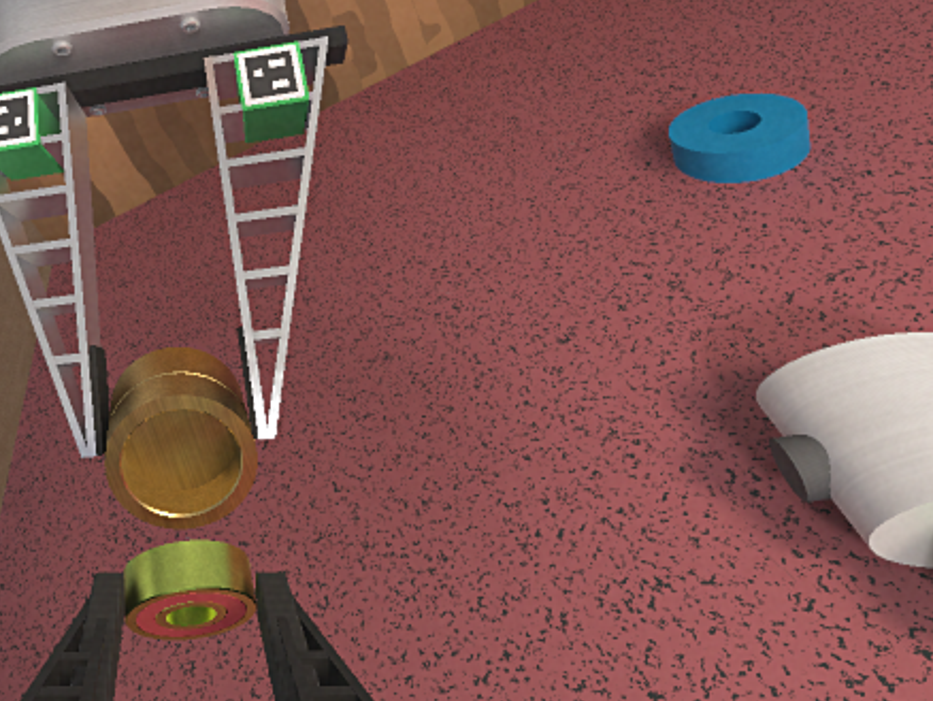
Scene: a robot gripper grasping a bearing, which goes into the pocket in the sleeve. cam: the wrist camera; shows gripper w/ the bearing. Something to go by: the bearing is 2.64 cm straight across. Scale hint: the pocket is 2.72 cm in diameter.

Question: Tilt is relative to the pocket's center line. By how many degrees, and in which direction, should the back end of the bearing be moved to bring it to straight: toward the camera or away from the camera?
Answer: 25°, toward the camera
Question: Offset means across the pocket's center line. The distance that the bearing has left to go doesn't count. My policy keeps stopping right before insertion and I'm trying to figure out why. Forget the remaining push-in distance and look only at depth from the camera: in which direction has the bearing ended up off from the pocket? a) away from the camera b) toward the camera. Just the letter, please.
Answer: a
